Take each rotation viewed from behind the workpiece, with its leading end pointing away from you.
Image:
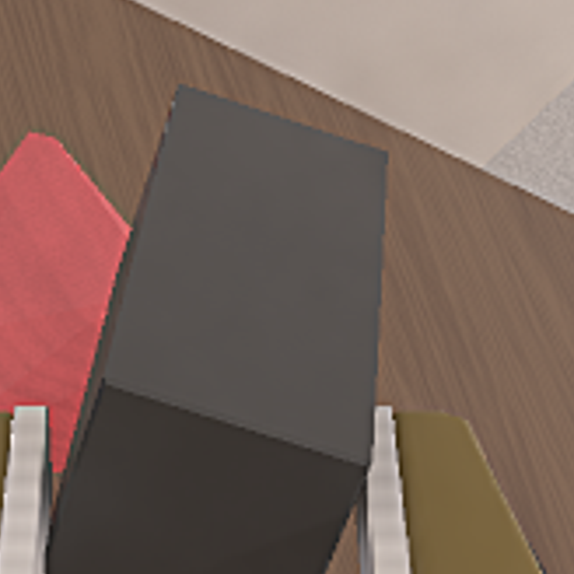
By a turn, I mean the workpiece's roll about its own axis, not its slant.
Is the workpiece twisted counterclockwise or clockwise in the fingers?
Clockwise

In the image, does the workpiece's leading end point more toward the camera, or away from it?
Away

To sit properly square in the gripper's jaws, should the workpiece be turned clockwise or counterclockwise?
Counterclockwise
